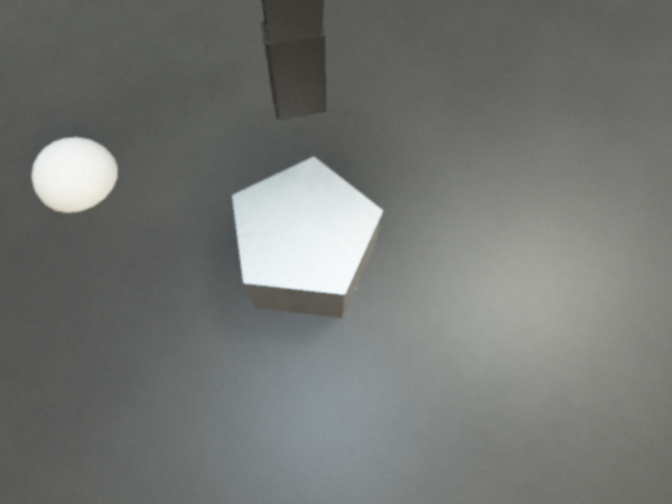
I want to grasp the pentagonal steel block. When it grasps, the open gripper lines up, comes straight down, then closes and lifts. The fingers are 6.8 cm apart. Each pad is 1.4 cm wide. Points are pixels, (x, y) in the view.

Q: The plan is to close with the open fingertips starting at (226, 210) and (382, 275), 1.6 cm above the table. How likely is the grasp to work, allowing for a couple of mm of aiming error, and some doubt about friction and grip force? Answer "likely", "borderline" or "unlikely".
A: likely
